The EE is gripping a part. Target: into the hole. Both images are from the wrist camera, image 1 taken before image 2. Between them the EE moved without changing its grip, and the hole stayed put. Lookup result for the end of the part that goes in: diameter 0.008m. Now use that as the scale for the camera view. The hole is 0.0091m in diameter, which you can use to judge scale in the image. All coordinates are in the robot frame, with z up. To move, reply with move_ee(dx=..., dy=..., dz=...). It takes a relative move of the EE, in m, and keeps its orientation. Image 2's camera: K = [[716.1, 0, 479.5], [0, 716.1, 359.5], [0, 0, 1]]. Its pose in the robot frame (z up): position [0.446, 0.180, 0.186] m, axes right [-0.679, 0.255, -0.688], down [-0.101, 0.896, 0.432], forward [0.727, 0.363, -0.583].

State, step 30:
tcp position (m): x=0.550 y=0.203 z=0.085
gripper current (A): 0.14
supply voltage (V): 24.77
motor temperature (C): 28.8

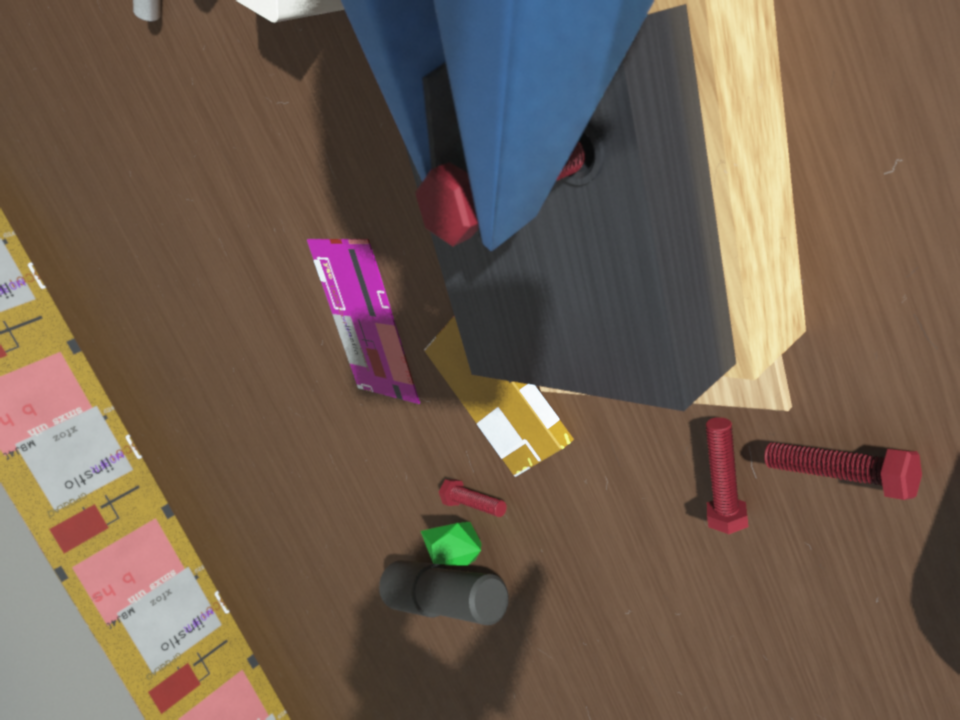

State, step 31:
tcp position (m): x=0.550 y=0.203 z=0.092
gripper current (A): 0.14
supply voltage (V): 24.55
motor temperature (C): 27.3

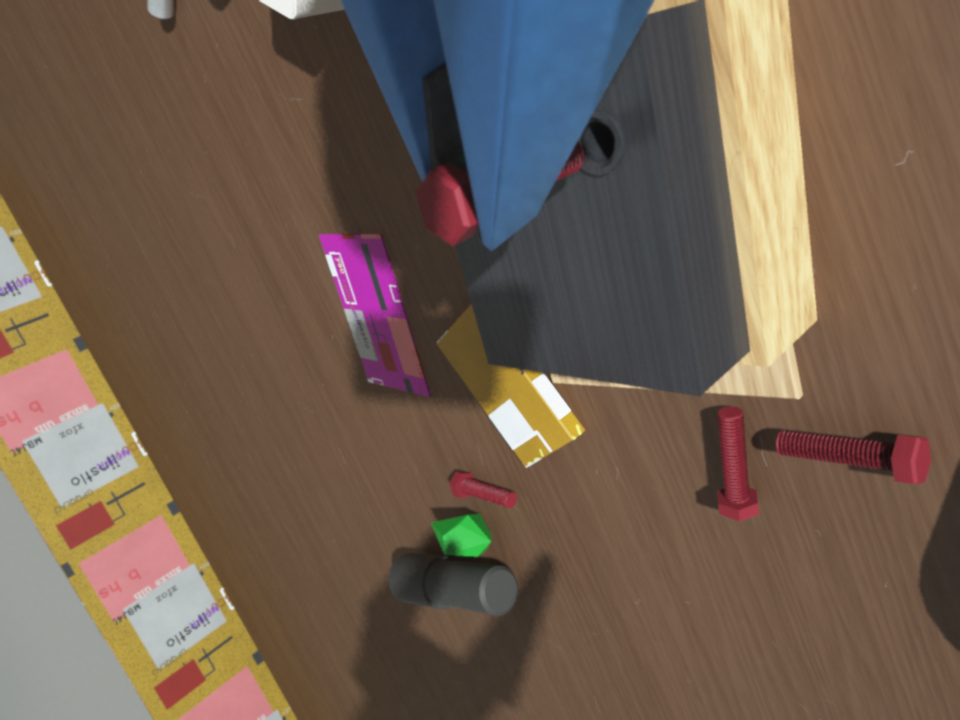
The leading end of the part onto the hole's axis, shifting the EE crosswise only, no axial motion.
move_ee(dx=0.000, dy=0.000, dz=0.000)

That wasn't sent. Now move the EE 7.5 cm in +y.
move_ee(dx=0.000, dy=0.075, dz=0.000)
